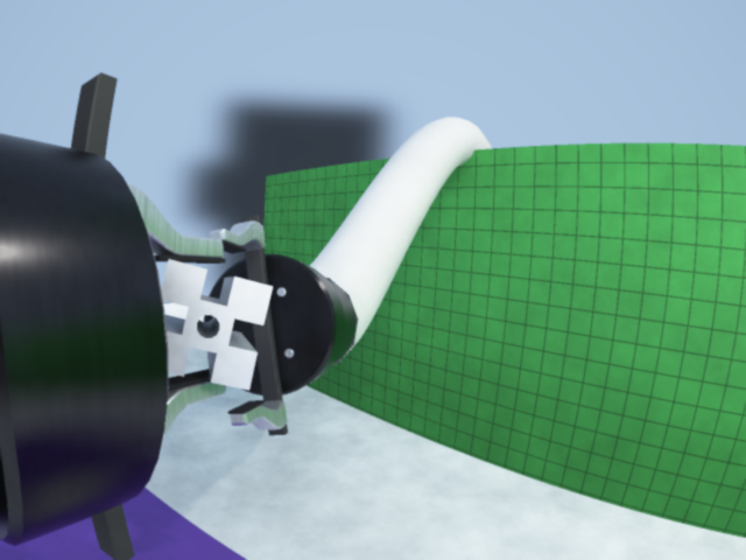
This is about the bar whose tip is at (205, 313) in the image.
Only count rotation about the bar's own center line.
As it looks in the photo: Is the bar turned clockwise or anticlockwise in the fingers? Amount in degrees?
14° clockwise
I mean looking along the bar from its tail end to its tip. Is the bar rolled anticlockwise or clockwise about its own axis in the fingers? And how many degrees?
14° clockwise
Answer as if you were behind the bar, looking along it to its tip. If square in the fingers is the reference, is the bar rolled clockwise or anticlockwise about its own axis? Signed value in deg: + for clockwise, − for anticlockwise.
+14
